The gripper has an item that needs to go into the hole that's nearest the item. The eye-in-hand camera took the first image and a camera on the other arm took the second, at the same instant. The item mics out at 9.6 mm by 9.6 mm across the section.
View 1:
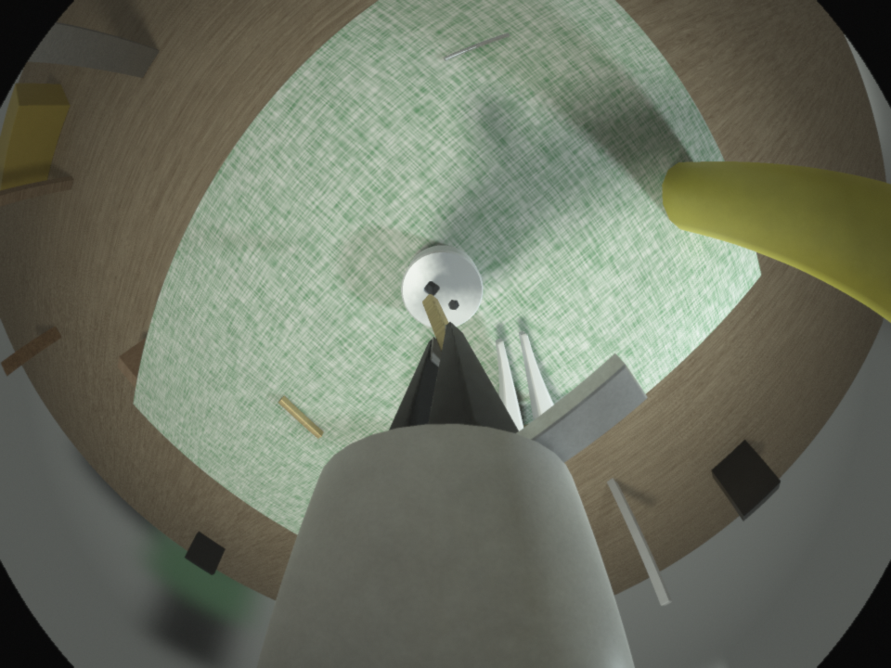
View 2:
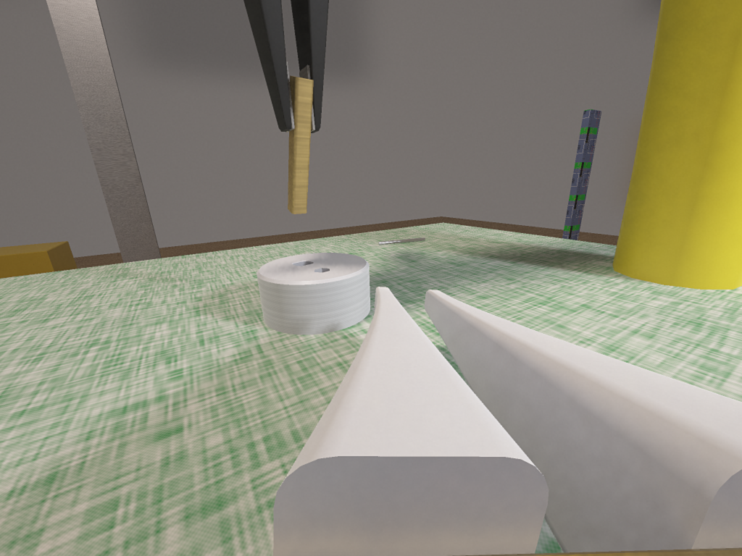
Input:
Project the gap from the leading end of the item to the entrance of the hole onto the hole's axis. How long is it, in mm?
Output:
33.5 mm
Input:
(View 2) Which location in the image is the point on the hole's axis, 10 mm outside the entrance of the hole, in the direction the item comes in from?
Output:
(301, 248)
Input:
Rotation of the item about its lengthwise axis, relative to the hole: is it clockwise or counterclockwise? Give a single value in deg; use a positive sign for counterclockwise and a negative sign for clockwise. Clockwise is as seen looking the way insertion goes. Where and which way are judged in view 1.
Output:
-6.6
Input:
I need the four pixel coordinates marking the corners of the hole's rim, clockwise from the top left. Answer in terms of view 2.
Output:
(291, 263), (306, 260), (314, 263), (299, 266)
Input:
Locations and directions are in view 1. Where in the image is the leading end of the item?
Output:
(430, 301)
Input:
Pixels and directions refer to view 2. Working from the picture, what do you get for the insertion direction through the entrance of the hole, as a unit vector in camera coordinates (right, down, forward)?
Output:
[0.03, 0.95, 0.31]
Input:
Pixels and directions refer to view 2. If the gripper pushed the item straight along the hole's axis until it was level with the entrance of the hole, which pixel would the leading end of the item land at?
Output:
(302, 263)
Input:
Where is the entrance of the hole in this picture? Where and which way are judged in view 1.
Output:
(431, 288)
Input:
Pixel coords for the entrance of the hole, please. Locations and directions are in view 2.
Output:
(302, 263)
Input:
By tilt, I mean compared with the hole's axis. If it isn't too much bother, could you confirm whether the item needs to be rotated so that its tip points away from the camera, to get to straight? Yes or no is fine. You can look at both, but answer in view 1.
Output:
Yes
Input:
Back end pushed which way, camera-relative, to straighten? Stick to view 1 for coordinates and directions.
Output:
Toward the camera.
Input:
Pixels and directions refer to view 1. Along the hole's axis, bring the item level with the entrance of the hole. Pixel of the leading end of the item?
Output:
(431, 288)
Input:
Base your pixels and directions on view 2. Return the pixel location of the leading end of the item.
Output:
(297, 210)
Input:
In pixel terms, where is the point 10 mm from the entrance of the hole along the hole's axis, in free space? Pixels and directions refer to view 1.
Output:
(431, 292)
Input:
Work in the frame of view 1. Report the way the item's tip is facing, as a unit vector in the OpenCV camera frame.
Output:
[-0.25, -0.58, 0.78]
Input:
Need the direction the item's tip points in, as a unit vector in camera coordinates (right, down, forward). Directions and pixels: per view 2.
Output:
[-0.16, 0.83, 0.53]
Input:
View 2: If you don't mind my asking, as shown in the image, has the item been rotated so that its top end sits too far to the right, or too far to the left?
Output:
Its top end sits 7.3° too far to the right.
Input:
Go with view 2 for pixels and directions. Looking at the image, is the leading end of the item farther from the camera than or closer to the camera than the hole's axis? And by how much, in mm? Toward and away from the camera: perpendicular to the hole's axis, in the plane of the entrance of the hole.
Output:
0.0 mm
